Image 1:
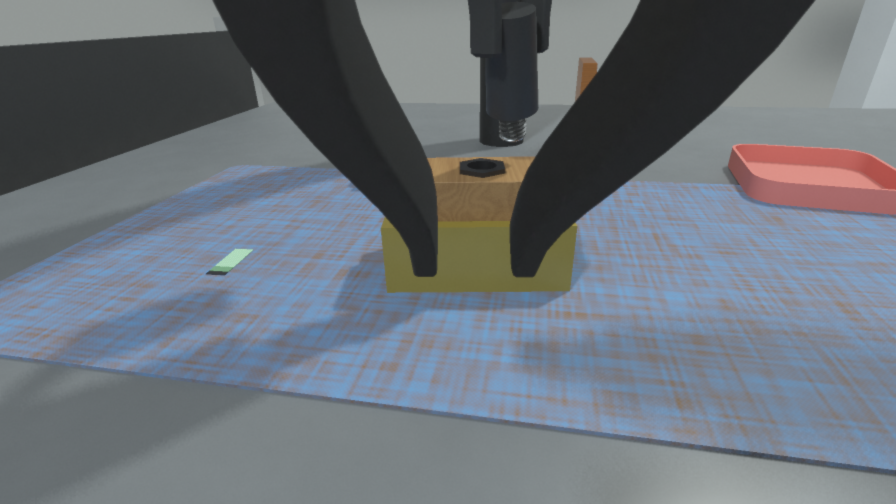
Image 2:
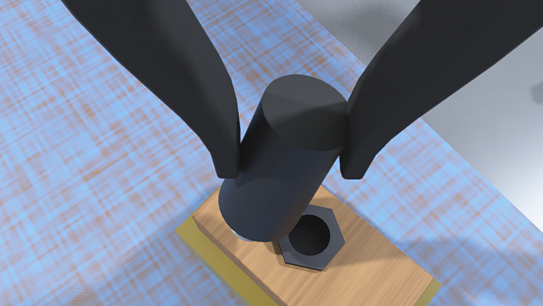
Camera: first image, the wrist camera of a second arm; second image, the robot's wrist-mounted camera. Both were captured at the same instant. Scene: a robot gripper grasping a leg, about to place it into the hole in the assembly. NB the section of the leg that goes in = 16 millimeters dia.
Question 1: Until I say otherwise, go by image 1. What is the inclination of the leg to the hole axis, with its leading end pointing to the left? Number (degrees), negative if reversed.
-4
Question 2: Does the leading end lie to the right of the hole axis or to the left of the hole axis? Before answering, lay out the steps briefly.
Leading end at (512, 135), hole at (481, 165)
Gap along the axis ≈ 13.1 mm
Pushed straight in, it lands at (511, 157)
Its miss has a component of 29.8 px to the right
Scale that way ≈ 1.71 px/mm
Offset = 29.8 / 1.71 = 17.4 mm
So: Right
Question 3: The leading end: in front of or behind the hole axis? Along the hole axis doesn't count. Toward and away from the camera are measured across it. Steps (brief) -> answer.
Image 1: leading end at (512, 135), hole at (481, 165)
Image 2: leading end at (248, 223), hole at (309, 234)
Let g be the gap along the axis, d the offset away from image 1's camera, and s the offset to the right in image 1
s ≈ 17.4 mm
In image 1 it looks 17.2 mm out along the axis: 0.96 g + 0.29 d - 0.01 s = 17.2
In image 2 it looks -3.9 mm out along the axis: 0.27 g - 0.87 d + 0.42 s = -3.9
Solving: g = 13.0 mm, d = 16.9 mm
So: Behind
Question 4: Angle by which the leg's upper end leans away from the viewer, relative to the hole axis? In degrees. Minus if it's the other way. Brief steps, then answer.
If it were straight, the leg would be seen about 77° from end-on
It's seen about 59° from end-on
Its upper end leans 77 - 59 = 18° toward the viewer, so its leading end points away from the viewer
So: -18
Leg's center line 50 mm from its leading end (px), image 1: (510, 49)
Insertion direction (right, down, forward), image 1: [0.02, 0.89, 0.46]
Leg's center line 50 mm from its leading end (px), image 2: (287, 150)
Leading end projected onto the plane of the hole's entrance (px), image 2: (250, 232)
